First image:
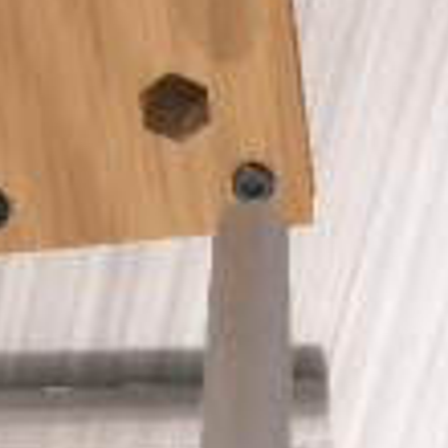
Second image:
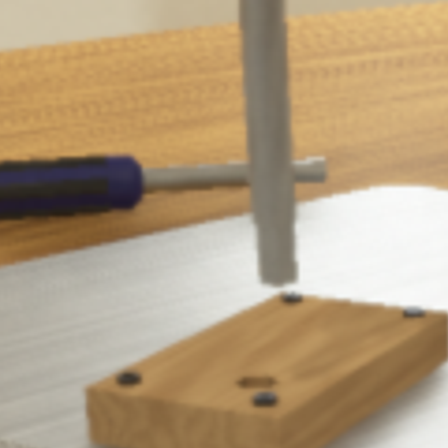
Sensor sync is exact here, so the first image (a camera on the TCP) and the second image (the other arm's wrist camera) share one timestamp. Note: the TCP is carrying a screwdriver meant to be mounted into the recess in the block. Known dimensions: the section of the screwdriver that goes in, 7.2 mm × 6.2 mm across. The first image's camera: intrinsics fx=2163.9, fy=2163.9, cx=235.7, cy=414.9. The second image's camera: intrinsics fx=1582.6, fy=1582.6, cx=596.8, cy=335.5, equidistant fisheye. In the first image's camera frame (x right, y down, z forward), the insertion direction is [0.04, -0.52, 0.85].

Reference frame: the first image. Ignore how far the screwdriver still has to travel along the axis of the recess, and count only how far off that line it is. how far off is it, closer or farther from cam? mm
farther, 2.5 mm
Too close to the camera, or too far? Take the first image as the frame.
Too far.
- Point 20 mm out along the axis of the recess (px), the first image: (161, 196)
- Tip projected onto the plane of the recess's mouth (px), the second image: (282, 396)
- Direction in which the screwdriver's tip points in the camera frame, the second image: [0.00, 0.93, 0.37]
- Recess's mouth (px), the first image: (175, 107)
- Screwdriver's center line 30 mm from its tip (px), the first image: (245, 424)
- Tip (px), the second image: (278, 281)
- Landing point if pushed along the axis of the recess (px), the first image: (257, 141)
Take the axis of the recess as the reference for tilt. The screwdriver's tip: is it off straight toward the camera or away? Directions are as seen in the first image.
Toward, by 5°.
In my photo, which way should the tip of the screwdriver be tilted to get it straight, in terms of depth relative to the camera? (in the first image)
Away from the camera
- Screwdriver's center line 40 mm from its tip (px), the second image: (263, 33)
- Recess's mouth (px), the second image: (256, 382)
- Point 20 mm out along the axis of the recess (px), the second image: (252, 266)
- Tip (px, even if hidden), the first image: (250, 228)
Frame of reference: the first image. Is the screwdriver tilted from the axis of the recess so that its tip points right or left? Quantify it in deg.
Left, 2°
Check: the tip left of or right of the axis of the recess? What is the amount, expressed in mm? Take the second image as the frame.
Right, 4.3 mm
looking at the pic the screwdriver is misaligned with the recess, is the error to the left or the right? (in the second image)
to the right
